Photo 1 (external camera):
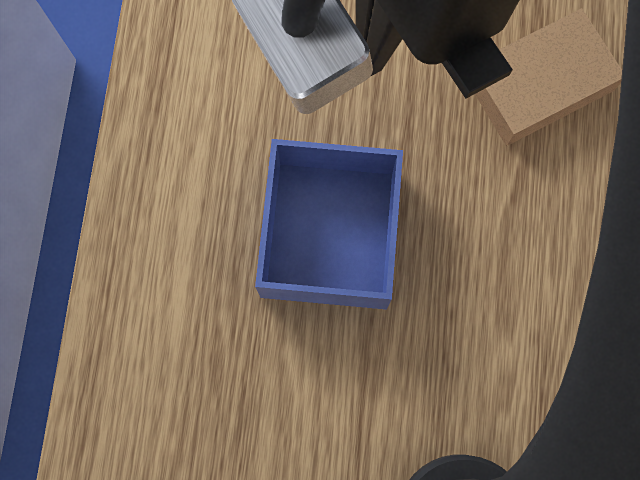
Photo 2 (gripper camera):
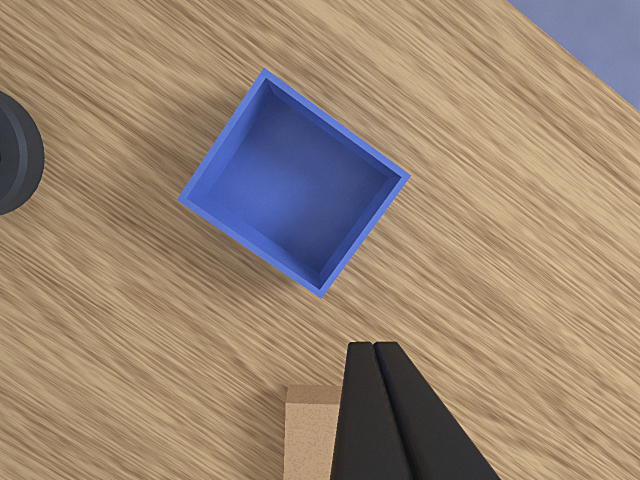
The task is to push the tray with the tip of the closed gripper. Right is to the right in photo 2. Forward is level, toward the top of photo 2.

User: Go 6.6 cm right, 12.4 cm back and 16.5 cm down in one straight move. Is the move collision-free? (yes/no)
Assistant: yes
